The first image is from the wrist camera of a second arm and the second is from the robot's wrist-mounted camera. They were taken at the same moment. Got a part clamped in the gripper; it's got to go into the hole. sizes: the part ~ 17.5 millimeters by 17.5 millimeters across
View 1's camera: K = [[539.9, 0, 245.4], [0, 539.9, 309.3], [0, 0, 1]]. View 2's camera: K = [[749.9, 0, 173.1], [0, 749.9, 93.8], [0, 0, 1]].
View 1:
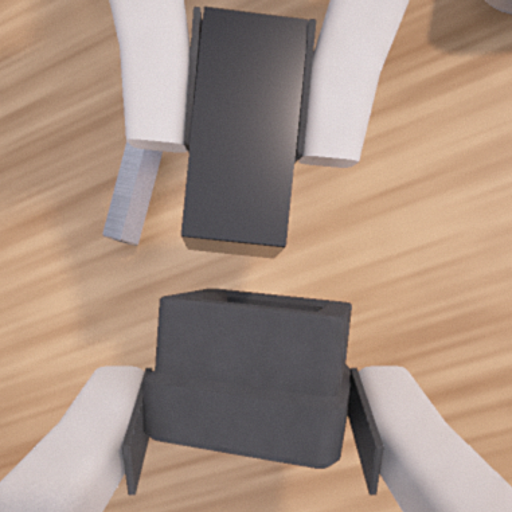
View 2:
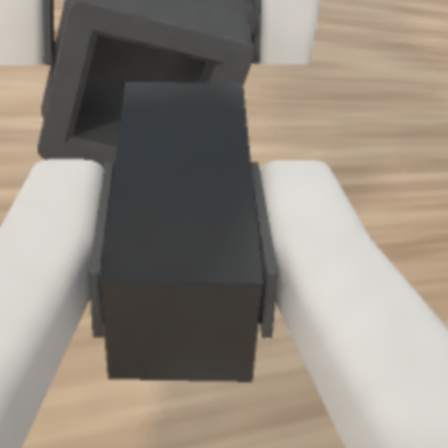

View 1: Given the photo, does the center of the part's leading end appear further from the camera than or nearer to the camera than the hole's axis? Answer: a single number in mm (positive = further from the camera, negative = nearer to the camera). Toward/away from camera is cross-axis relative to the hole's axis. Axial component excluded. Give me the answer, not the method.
-1

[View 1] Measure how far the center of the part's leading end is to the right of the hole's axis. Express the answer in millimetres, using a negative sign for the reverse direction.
-7

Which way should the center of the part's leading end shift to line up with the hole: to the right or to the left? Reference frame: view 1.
Right

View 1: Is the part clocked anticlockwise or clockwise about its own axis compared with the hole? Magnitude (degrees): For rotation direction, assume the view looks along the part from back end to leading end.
Anticlockwise, 15°

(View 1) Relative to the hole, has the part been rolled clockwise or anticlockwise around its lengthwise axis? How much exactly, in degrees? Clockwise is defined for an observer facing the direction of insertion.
Anticlockwise, 15°

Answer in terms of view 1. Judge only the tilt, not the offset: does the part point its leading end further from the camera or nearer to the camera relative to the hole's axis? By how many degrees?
Nearer, 7°

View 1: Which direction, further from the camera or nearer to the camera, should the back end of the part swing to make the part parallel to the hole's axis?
Nearer

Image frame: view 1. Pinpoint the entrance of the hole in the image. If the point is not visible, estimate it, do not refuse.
(265, 299)

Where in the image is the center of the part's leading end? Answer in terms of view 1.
(232, 248)

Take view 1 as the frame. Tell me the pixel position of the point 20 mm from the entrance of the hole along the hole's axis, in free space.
(275, 189)

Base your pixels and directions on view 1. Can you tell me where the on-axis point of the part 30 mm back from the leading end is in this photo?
(248, 84)

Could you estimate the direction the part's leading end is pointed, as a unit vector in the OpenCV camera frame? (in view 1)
[-0.10, 0.99, -0.02]

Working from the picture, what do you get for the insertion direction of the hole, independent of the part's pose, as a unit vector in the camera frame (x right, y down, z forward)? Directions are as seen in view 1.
[-0.09, 0.99, 0.11]

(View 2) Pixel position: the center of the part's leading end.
(183, 128)

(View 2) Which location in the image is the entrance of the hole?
(142, 104)

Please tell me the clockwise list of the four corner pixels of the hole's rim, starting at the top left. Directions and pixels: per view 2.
(97, 36), (216, 66), (183, 165), (71, 139)

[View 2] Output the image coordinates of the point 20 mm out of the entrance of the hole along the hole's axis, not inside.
(136, 171)

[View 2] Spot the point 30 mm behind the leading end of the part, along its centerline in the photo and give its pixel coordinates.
(181, 278)

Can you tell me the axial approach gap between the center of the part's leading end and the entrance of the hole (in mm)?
9 mm

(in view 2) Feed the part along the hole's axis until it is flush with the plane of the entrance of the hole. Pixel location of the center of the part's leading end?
(183, 101)

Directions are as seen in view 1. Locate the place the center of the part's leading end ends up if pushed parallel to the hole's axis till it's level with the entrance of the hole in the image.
(228, 297)
